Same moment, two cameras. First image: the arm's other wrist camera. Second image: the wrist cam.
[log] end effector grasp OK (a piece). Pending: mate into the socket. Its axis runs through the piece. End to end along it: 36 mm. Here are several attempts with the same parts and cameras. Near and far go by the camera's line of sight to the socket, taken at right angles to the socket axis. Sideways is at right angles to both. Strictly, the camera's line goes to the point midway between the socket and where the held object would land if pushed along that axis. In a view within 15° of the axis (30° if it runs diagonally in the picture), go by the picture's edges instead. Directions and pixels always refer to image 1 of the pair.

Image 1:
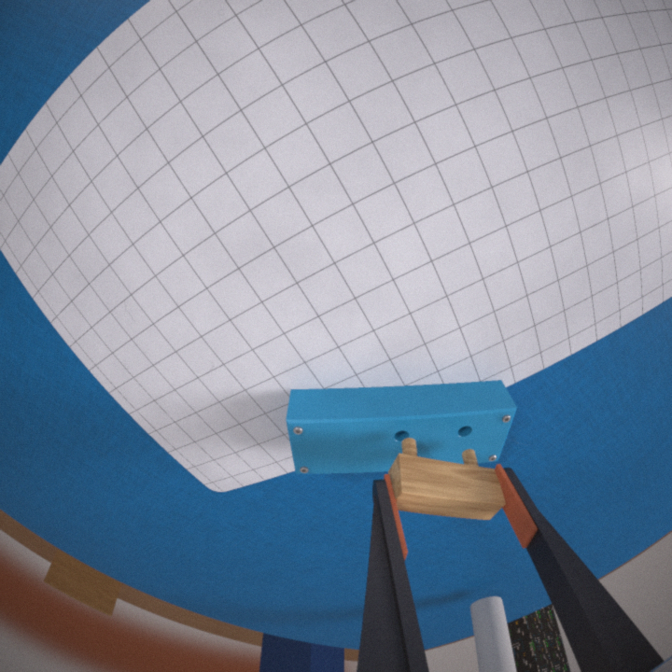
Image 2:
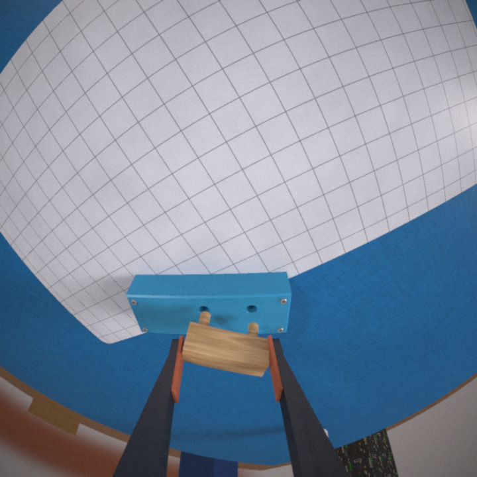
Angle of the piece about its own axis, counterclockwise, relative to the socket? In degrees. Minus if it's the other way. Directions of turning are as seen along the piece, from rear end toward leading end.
-17

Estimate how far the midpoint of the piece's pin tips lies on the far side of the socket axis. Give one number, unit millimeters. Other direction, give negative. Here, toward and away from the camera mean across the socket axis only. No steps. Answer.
2.4

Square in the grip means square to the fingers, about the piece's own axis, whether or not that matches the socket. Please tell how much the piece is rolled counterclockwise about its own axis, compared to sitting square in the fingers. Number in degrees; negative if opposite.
-12

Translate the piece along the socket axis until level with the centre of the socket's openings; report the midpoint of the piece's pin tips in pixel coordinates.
(436, 436)

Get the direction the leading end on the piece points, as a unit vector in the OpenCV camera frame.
[0.07, -0.50, 0.86]

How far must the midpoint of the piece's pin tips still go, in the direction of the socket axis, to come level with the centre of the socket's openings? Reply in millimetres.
7.7 mm

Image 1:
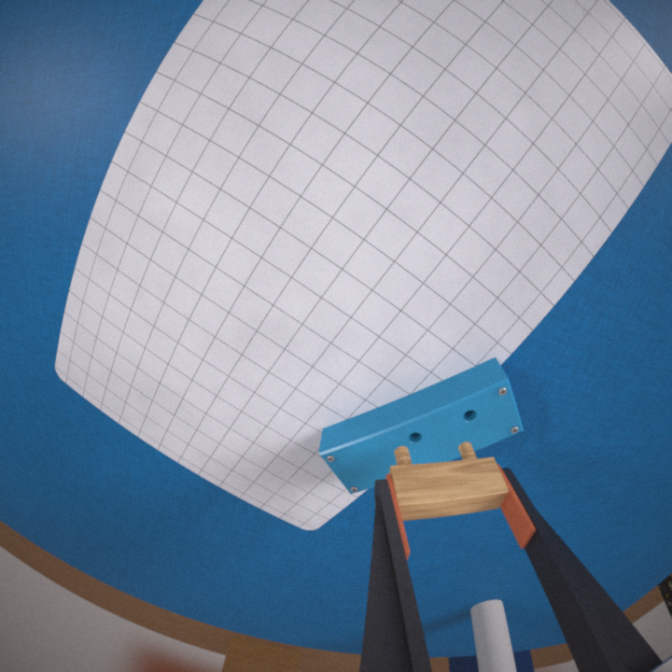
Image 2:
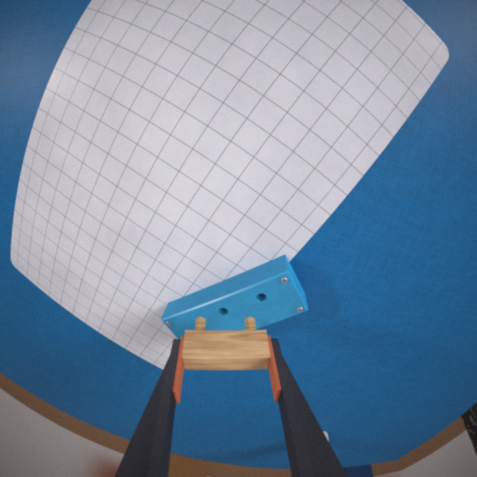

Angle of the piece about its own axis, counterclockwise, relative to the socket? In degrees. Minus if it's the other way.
-31

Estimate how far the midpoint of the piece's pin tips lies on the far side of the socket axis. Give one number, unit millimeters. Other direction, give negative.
-9.0

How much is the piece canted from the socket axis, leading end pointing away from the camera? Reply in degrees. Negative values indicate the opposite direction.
-7

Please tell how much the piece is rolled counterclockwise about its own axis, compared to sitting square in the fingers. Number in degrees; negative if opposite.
0

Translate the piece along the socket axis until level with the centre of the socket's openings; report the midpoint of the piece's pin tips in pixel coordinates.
(427, 418)

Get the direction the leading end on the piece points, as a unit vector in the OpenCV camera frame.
[-0.05, -0.50, 0.86]

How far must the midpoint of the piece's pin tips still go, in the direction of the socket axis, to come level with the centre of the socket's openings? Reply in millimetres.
24.3 mm

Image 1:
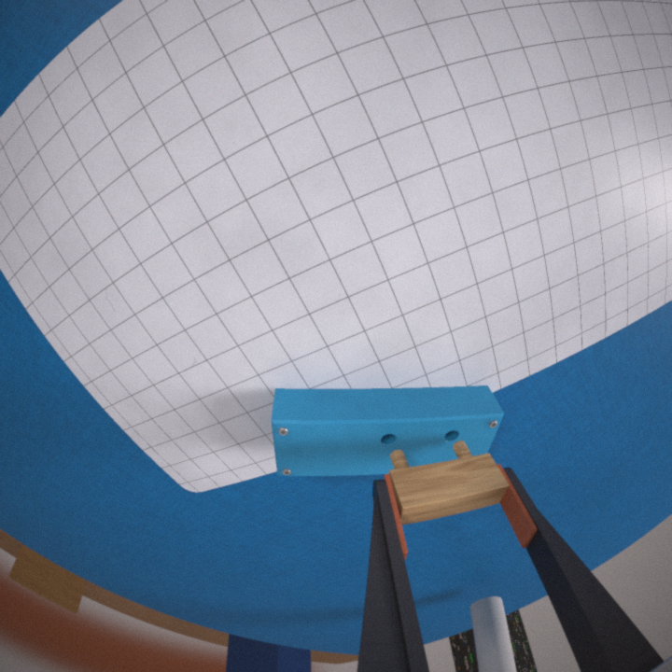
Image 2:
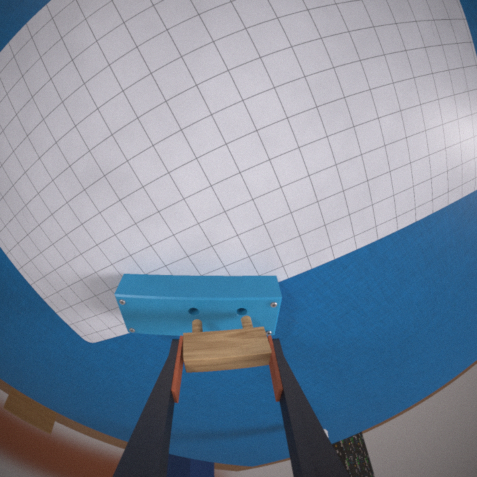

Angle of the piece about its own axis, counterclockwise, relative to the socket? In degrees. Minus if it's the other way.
0

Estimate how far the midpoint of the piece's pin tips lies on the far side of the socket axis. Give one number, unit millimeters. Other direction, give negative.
2.6

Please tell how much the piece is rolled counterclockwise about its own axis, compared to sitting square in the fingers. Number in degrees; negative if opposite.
0

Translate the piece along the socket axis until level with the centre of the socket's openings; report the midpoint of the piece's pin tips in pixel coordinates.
(425, 440)

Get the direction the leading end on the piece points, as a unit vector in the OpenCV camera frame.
[-0.16, -0.47, 0.87]

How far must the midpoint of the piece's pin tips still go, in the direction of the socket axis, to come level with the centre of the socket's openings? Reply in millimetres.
6.5 mm
